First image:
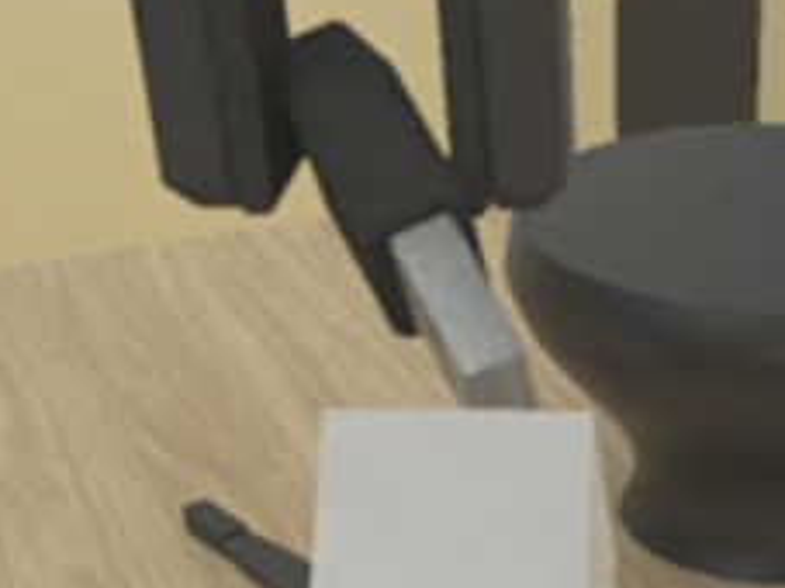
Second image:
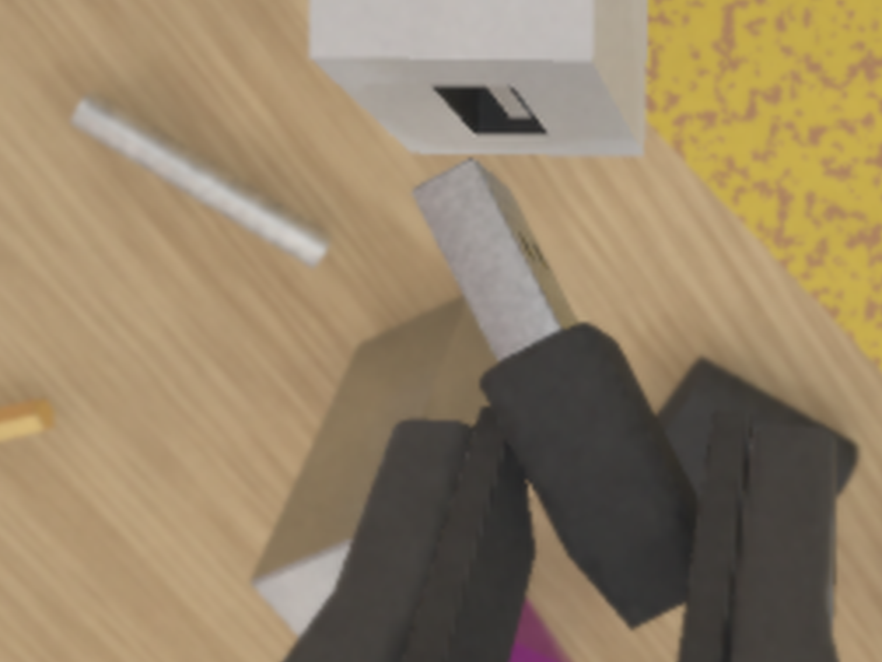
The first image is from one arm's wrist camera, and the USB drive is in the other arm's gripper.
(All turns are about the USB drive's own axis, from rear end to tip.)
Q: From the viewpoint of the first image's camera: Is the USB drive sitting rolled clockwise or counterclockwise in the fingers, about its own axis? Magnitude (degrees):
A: 1° counterclockwise
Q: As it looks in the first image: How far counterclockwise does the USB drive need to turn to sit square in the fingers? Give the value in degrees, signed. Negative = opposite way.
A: -1
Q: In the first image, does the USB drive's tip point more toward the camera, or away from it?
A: Toward
